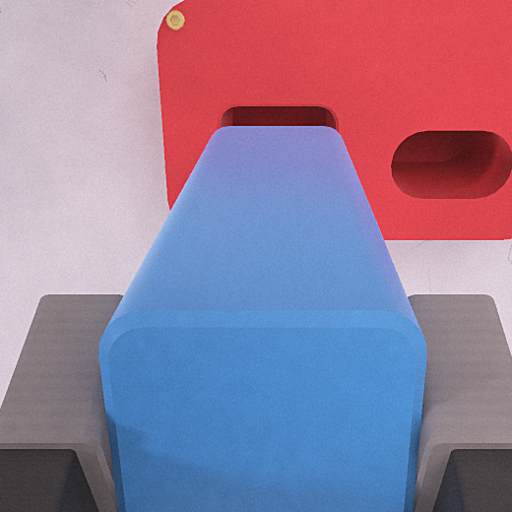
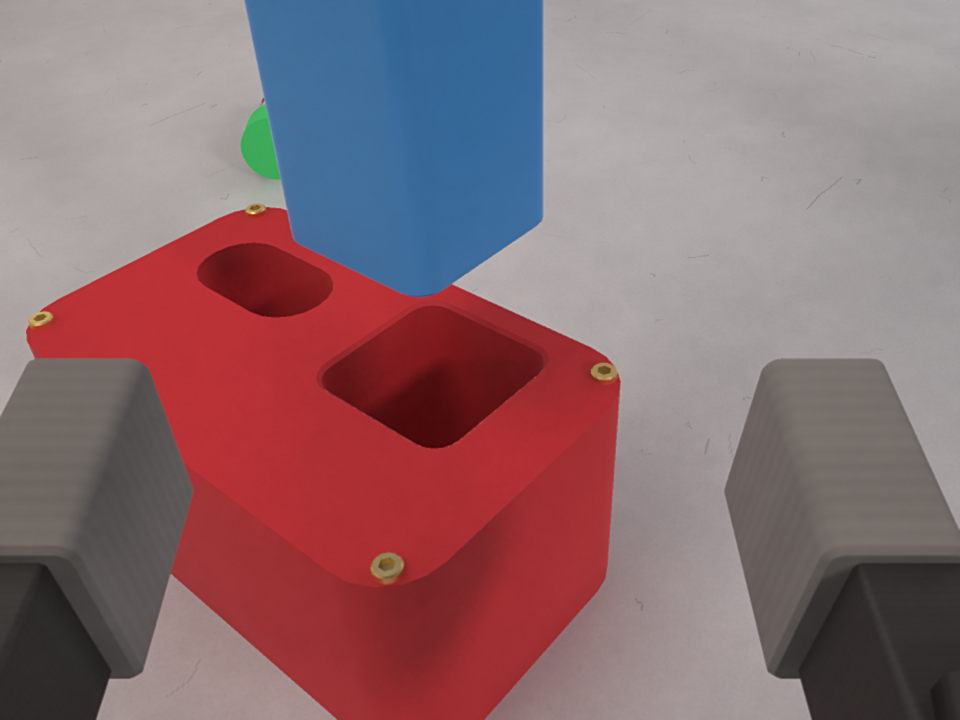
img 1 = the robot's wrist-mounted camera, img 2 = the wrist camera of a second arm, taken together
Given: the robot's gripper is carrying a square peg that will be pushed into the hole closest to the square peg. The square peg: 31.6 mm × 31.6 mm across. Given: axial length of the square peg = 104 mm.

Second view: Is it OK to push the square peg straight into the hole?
Yes. It's lined up and straight, so push it straight in.
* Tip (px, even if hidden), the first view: (276, 191)
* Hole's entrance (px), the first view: (278, 165)
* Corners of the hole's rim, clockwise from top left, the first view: (218, 106), (336, 106), (333, 220), (223, 220)
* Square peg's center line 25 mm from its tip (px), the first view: (275, 223)
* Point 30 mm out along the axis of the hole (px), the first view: (276, 193)
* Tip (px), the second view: (419, 230)
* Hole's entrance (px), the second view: (432, 366)
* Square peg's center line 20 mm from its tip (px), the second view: (407, 113)
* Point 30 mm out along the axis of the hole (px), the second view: (418, 223)
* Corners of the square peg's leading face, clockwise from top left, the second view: (291, 240), (416, 171), (545, 220), (422, 303)
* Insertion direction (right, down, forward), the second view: [0.04, 0.78, 0.63]
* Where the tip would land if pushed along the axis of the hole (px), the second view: (432, 366)
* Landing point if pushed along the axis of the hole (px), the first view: (278, 165)

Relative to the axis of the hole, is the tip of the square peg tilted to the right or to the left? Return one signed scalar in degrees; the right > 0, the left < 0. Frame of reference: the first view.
0

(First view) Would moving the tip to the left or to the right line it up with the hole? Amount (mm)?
0.0 mm
